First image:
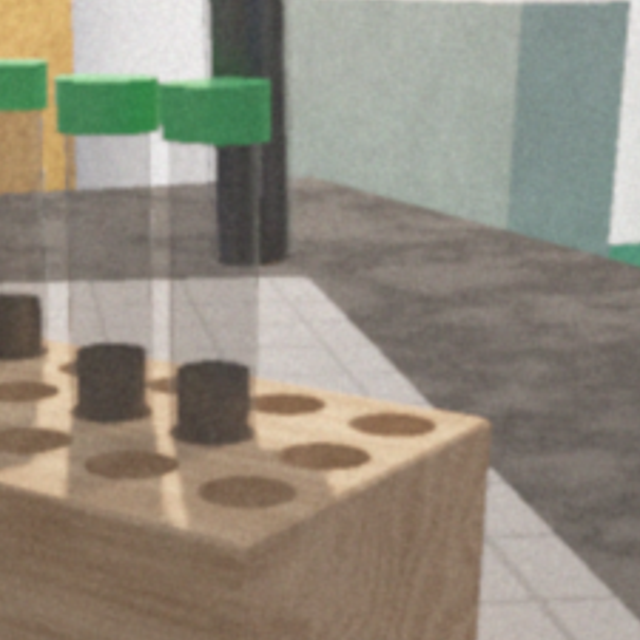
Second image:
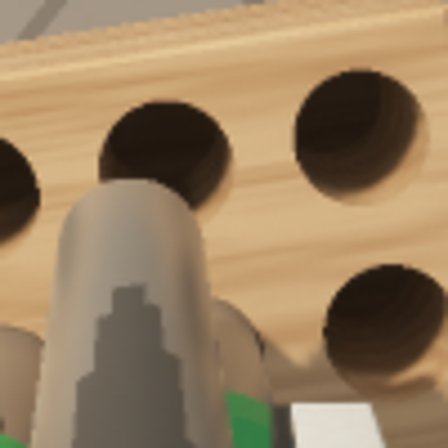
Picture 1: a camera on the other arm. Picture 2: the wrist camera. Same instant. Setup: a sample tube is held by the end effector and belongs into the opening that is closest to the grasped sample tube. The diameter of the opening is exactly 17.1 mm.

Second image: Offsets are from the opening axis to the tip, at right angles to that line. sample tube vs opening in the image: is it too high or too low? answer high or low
low
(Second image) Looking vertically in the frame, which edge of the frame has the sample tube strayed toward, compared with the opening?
The bottom edge
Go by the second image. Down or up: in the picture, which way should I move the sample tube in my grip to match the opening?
up
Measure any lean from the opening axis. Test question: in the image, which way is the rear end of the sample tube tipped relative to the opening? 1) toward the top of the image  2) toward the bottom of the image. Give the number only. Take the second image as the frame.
2
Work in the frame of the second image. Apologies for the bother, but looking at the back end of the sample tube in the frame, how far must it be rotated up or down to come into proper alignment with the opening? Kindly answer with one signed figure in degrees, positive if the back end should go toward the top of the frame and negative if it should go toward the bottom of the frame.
+3.8°
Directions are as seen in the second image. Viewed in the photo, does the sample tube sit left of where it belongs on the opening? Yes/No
Yes
